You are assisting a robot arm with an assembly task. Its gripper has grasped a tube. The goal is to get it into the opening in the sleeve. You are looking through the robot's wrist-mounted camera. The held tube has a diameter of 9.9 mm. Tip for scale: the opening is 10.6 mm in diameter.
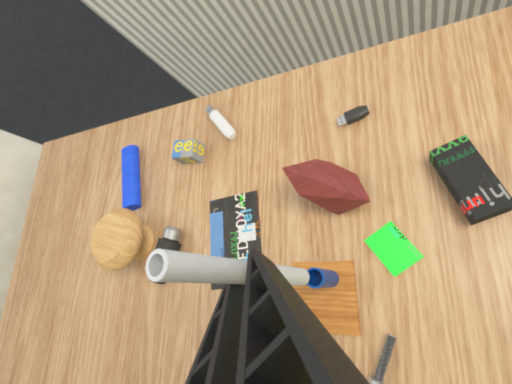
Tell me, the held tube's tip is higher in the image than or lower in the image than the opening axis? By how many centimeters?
0.0 cm
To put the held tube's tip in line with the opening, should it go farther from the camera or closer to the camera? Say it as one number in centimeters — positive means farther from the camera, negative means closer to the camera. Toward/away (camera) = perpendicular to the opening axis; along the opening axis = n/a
0.0
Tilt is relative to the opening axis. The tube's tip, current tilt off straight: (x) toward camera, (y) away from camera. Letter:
x
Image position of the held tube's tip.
(301, 276)
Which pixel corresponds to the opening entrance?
(314, 277)
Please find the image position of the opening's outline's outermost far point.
(306, 277)
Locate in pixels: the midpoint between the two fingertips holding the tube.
(250, 269)
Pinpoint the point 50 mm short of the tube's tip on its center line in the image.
(255, 273)
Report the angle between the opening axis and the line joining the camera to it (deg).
17°
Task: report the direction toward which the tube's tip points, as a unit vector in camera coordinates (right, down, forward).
[0.55, 0.26, 0.80]
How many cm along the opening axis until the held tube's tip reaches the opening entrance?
2.4 cm
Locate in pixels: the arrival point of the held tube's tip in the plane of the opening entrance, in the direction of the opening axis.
(313, 277)
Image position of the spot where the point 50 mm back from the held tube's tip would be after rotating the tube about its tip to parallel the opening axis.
(263, 274)
